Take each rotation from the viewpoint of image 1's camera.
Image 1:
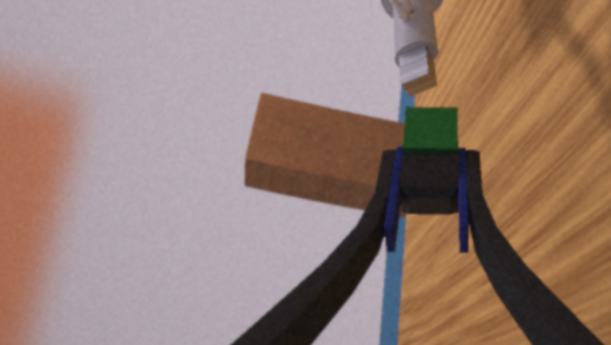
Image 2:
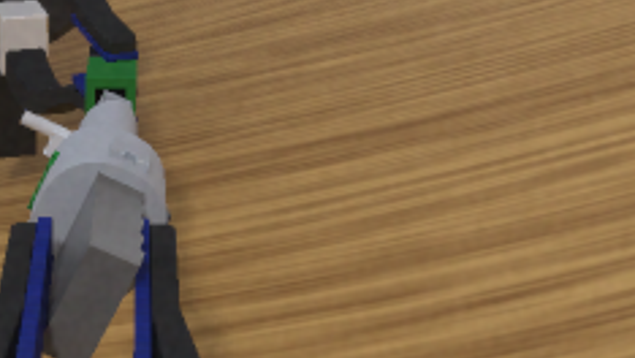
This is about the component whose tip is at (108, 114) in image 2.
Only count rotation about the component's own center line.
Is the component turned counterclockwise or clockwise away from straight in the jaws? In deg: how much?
25.0° counterclockwise

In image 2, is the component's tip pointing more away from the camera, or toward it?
Away

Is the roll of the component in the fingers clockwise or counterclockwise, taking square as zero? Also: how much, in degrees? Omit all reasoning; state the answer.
25.0° counterclockwise
